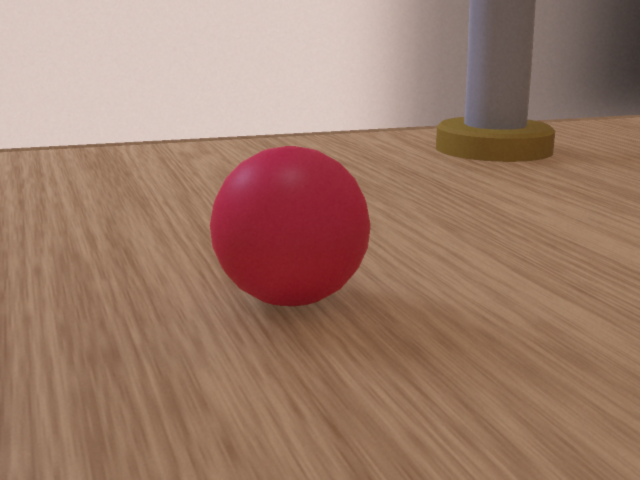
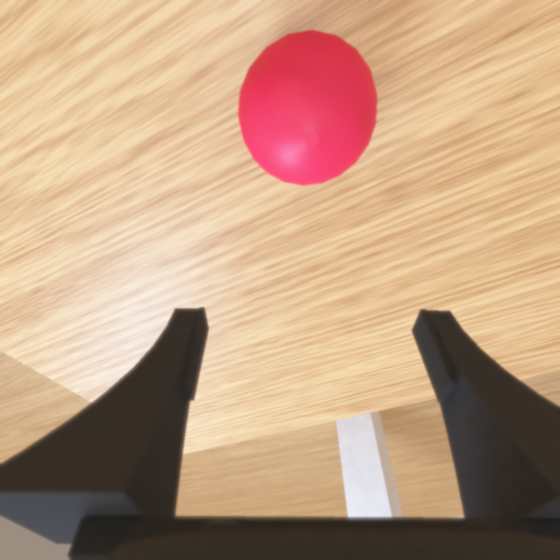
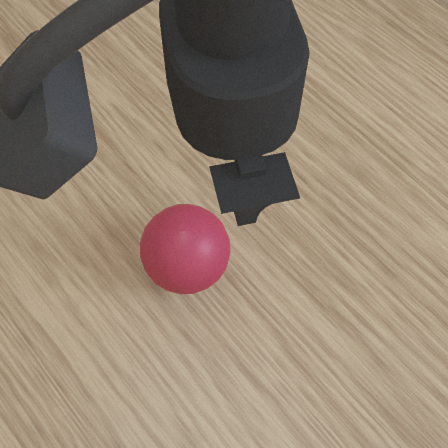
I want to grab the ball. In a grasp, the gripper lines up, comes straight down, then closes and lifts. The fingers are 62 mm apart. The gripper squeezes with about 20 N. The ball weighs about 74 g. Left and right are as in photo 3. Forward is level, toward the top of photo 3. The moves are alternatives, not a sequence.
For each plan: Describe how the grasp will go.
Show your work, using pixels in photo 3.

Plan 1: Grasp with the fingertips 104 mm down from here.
Open fingertips: (218, 210) and (238, 288)
Their height above the table: 24 mm
Way in: clear.
The fingers overlap it by 26 mm from their tips.
They meet a corner or a slope.
That's too steep for friction to hold.
Answer: It slips out as the fingers close.

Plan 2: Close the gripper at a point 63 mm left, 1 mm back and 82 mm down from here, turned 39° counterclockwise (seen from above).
Open fingertips: (99, 209) and (168, 260)
Their height above the table: 46 mm
Way in: a finger hits the ball at (172, 247).
Answer: A finger hits the ball on the way in.
